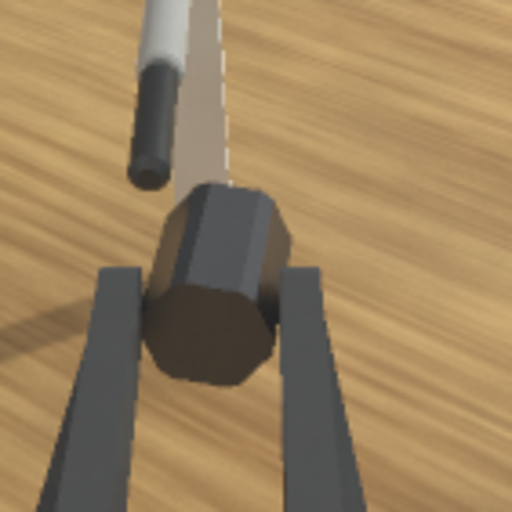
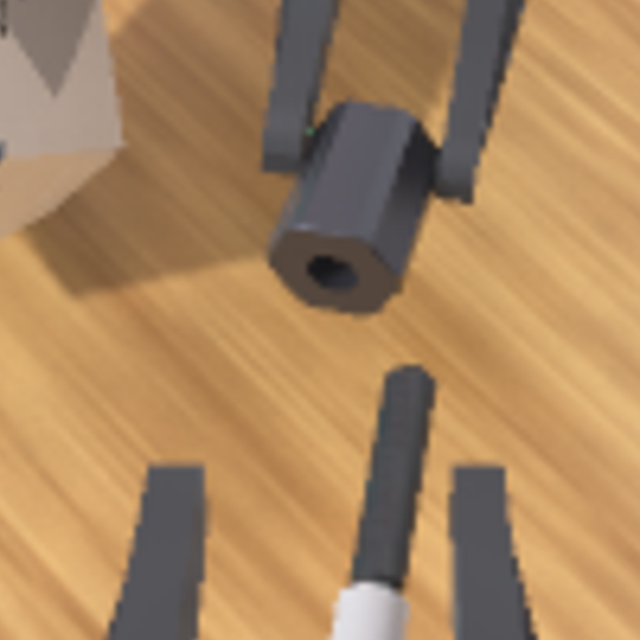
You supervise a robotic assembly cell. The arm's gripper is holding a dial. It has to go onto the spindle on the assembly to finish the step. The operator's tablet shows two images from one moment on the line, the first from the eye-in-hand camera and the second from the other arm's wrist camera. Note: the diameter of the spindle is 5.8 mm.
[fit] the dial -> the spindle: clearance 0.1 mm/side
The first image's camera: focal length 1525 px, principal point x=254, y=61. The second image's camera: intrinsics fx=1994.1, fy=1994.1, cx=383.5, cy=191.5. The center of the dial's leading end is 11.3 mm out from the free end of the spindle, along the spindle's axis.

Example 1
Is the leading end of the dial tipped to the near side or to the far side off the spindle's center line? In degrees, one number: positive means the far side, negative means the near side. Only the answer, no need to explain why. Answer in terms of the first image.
-2
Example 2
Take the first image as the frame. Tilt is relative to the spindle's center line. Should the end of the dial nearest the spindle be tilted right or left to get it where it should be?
left
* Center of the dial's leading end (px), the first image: x=228, y=231
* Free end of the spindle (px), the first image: x=148, y=179
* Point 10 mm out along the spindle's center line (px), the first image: x=143, y=224
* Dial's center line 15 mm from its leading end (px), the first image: x=211, y=309
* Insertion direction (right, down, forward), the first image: [0.00, -0.50, 0.87]
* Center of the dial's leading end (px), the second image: x=332, y=273
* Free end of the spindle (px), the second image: x=412, y=372
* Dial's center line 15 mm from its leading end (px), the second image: x=367, y=175
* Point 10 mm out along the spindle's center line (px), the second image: x=424, y=297
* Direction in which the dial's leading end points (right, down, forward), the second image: [-0.26, 0.74, -0.62]
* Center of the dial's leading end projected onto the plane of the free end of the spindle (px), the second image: x=315, y=357
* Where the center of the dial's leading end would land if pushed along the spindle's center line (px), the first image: x=230, y=180
